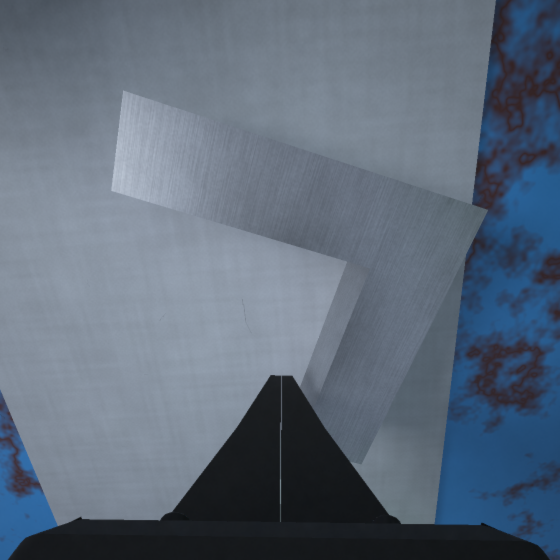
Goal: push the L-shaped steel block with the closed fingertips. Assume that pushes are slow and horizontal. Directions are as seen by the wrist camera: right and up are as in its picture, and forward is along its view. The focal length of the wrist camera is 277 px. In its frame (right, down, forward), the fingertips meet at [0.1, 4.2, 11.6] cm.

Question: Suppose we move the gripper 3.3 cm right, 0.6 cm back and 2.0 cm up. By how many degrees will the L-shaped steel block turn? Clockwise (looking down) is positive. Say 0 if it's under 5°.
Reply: -20
